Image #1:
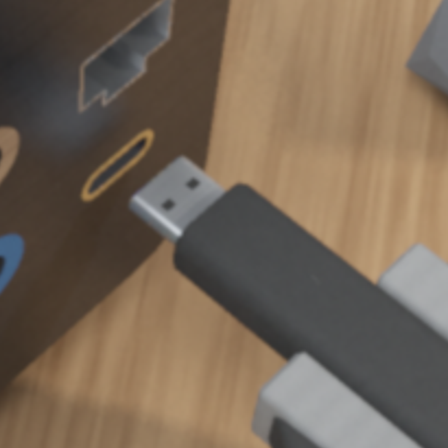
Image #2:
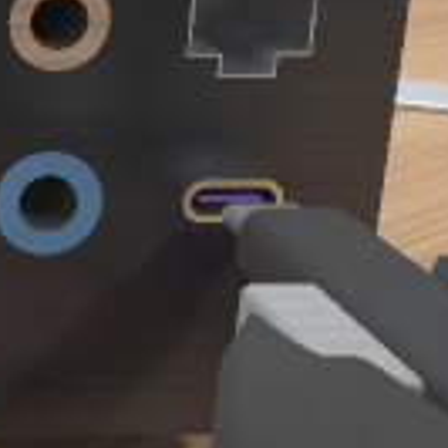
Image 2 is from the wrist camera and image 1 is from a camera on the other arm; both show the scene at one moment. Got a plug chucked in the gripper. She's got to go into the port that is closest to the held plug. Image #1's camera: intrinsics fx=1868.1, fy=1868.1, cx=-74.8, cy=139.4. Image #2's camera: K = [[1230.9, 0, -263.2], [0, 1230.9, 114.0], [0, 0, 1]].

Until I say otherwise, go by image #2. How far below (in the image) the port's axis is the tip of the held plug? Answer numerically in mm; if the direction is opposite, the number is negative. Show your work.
Tip at (261, 214), port at (232, 201)
Gap along the axis ≈ 4.1 mm
Pushed straight in, it lands at (244, 200)
Its miss has a component of 1.1 px up in the image
Scale that way ≈ 9.11 px/mm
Offset = 1.1 / 9.11 = 0.1 mm
Answer: -0.1
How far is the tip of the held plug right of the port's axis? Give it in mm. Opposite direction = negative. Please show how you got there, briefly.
Tip at (261, 214), port at (232, 201)
Gap along the axis ≈ 4.1 mm
Pushed straight in, it lands at (244, 200)
Its miss has a component of 11.5 px right
Scale that way ≈ 9.57 px/mm
Offset = 11.5 / 9.57 = 1.2 mm
Answer: +1.2
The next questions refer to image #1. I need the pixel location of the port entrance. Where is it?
(117, 165)
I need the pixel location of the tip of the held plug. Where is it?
(155, 181)
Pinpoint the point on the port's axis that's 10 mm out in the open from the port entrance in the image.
(190, 224)
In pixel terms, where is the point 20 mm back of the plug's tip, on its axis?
(307, 304)
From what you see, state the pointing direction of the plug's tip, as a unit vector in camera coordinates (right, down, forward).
[-0.68, -0.58, 0.44]
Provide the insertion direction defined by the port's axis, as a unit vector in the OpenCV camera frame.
[-0.68, -0.58, 0.44]
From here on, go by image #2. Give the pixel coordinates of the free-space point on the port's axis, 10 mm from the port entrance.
(273, 236)
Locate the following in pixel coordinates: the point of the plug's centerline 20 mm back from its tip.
(358, 296)
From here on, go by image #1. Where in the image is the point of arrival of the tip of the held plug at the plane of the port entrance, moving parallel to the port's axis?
(125, 157)
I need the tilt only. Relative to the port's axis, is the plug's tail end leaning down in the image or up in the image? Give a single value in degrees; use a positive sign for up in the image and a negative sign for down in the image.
0
